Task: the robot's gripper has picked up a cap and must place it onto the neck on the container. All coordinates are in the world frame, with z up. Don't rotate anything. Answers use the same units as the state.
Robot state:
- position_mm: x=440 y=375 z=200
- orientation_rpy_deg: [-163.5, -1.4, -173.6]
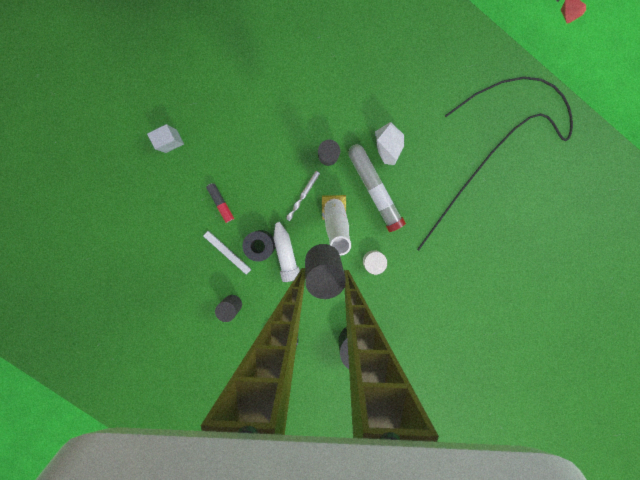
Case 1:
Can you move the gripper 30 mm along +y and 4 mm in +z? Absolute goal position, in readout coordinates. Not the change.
x=440 y=405 z=204
